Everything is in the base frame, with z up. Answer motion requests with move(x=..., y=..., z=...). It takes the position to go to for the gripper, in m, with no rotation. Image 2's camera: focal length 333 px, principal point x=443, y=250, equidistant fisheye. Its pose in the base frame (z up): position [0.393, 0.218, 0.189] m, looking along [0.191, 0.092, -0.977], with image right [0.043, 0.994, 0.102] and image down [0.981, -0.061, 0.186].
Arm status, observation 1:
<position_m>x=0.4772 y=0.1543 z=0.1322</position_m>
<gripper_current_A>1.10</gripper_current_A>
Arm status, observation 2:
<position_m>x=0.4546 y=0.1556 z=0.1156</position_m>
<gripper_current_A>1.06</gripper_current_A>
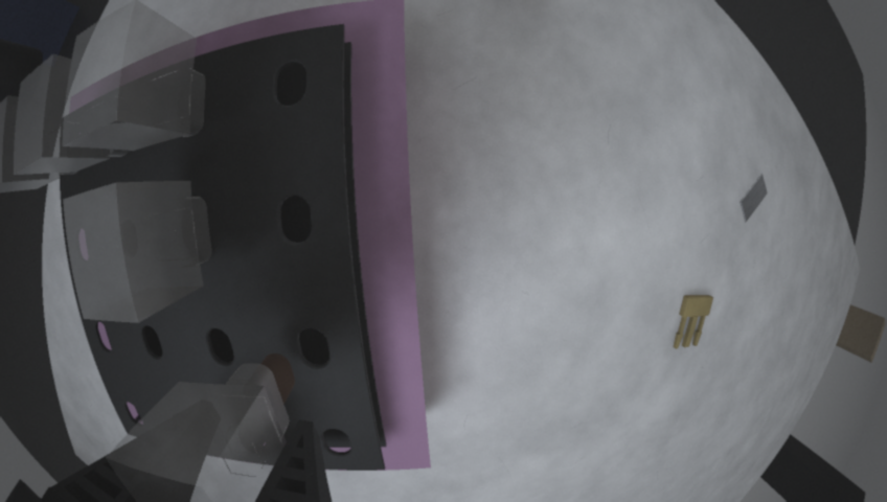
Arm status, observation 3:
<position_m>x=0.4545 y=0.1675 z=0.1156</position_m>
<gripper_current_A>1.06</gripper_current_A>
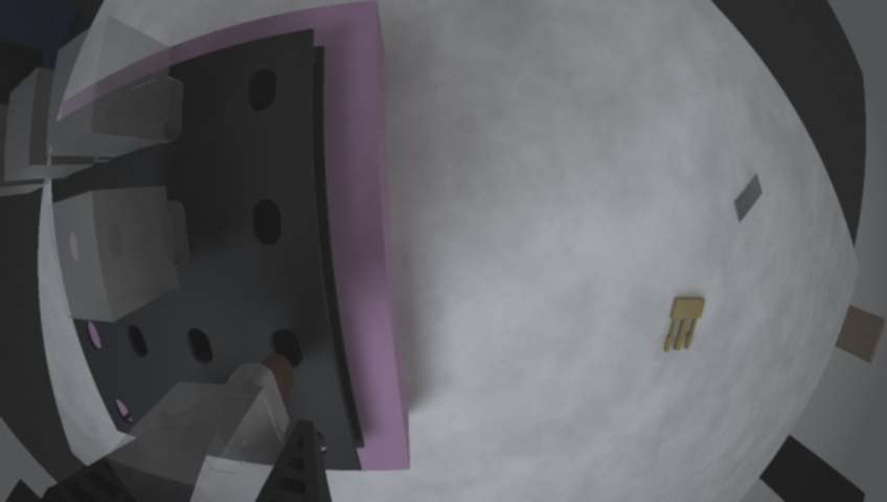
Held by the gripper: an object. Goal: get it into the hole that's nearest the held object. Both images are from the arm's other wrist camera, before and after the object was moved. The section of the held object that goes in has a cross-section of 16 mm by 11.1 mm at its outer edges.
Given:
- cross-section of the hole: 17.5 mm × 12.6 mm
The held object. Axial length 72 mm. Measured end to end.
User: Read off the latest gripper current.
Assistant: 1.06 A
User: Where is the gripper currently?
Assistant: x=0.4545 y=0.1675 z=0.1156
